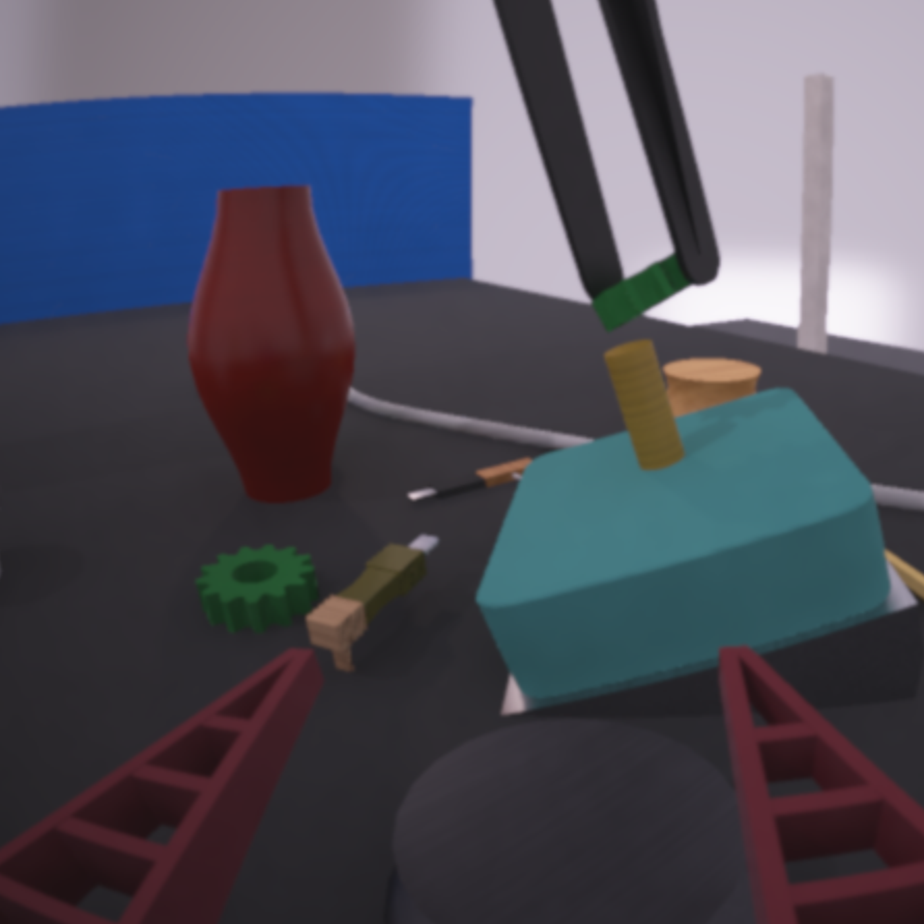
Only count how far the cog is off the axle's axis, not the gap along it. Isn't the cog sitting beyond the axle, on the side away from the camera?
Yes
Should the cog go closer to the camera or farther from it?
Closer
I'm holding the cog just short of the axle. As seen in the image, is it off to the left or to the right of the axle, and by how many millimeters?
To the right, 12 mm
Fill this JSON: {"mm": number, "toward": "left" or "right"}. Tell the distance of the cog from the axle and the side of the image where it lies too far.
{"mm": 12, "toward": "right"}
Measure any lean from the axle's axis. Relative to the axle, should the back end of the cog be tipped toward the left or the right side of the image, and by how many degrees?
Toward the right side, 13 degrees
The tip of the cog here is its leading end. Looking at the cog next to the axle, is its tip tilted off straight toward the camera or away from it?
Its tip is tilted off toward the camera.
